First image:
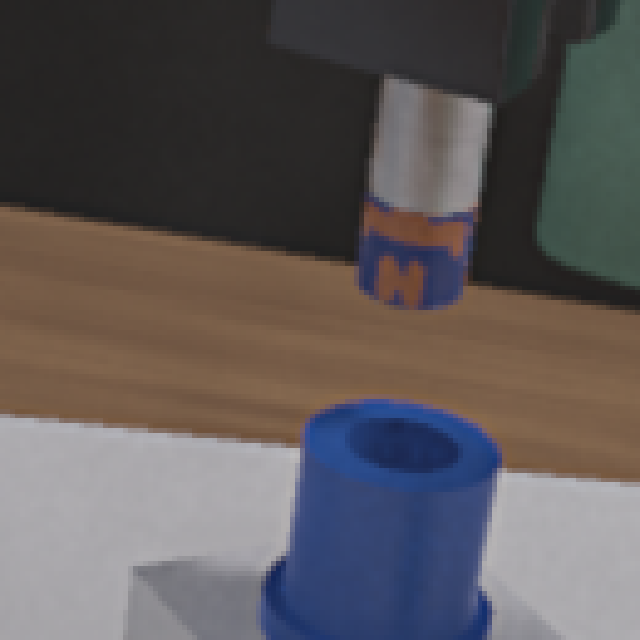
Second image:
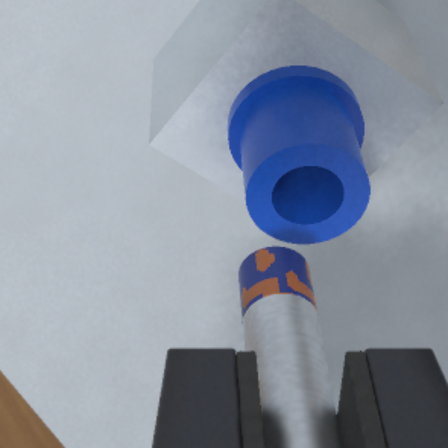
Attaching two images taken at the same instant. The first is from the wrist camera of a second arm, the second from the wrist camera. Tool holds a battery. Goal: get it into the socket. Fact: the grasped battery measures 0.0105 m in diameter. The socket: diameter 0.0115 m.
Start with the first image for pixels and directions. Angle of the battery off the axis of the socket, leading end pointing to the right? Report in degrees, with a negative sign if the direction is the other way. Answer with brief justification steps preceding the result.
Leading end at (408, 289)
10 mm back along its center line: (422, 195)
If it were straight, that would be at (423, 194)
The difference has a component of 0.7 px to the left
At about 10.41 px/mm, that's 0.7 / 10.41 = 0.1 mm
Its tail end leans asin(0.1 / 10) = 1° that way, so its leading end points to the right
=> 1
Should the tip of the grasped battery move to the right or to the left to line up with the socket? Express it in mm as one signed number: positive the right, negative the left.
1.8
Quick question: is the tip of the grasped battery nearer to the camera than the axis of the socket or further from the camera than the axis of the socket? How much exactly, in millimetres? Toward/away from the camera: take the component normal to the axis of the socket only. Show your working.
The first image: leading end at (408, 289), socket at (402, 444)
The second image: leading end at (273, 272), socket at (307, 195)
Let g be the gap along the axis, d the offset away from the first image's camera, and s the offset to the right in the first image
s ≈ -1.8 mm
In the first image it looks 15.0 mm out along the axis: 0.9 g + 0.44 d = 15.0
In the second image it looks -7.1 mm across the axis (right is positive): -0.99 d - 0.12 s = -7.1
Solving: g = 13.1 mm, d = 7.4 mm
=> 7.4 mm further
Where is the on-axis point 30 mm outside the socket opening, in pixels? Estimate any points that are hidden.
(449, 157)
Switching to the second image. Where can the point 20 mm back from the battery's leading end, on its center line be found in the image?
(287, 375)
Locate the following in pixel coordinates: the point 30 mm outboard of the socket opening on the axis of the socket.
(334, 333)
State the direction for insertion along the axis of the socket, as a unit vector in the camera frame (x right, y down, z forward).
[0.00, -0.54, 0.84]
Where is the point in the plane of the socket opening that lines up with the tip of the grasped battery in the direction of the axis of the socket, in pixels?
(266, 217)
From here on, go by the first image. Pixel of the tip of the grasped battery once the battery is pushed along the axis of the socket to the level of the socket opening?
(389, 409)
